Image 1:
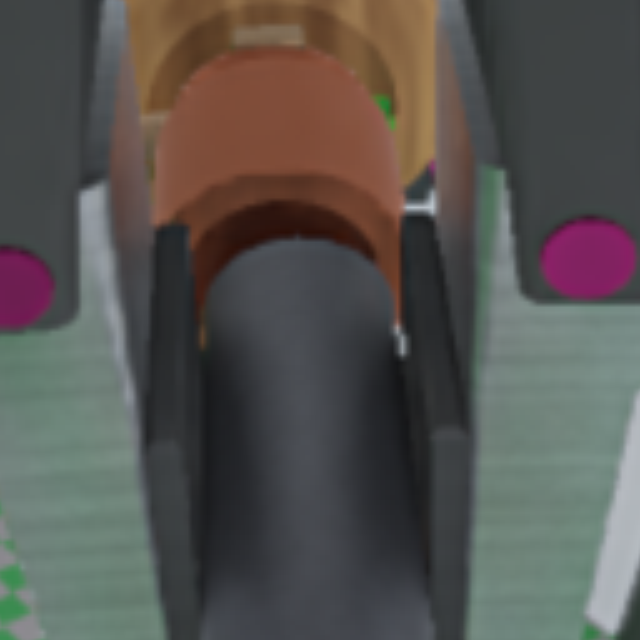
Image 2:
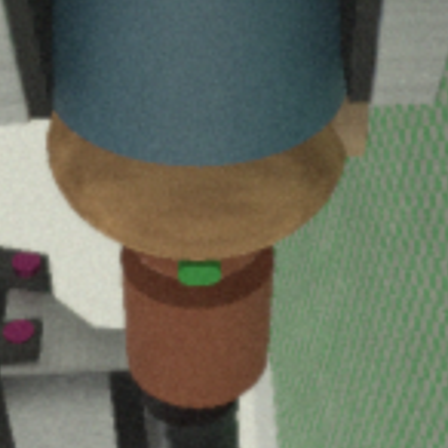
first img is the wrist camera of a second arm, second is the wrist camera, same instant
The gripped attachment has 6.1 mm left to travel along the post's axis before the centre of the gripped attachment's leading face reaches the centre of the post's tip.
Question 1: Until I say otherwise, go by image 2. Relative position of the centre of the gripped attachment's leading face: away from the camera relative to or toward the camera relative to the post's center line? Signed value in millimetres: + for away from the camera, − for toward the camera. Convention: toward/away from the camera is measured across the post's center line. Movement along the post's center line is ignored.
1
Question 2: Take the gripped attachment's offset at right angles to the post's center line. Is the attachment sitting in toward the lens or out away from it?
out
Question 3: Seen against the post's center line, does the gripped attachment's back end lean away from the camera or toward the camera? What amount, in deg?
0°
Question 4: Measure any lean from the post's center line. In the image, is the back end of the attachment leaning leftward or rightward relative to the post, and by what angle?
Rightward, 2°
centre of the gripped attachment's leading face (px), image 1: (282, 282)
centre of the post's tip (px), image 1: (299, 316)
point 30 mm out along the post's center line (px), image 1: (287, 105)
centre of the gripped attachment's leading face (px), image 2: (197, 354)
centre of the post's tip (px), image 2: (189, 390)
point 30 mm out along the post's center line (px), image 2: (177, 227)
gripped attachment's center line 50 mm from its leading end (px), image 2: (196, 31)
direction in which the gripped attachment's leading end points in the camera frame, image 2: [0.02, 0.68, 0.74]
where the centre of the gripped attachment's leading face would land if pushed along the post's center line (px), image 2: (199, 383)
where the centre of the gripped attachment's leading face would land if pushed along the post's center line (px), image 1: (285, 332)
